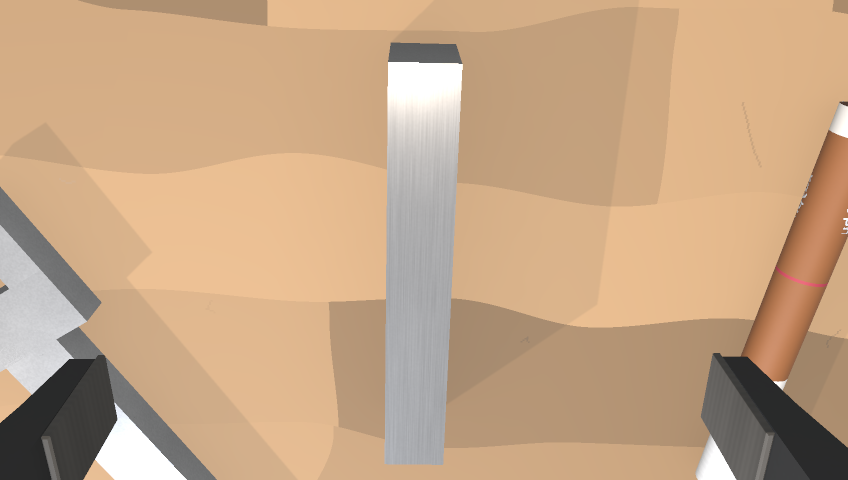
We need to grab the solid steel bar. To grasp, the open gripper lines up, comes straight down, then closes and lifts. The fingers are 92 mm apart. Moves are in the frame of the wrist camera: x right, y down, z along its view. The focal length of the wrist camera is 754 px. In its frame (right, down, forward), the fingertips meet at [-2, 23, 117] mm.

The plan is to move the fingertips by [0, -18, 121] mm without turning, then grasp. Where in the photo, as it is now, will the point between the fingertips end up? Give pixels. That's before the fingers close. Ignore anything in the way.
[417, 254]

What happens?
It's held firmly, and lifts cleanly.
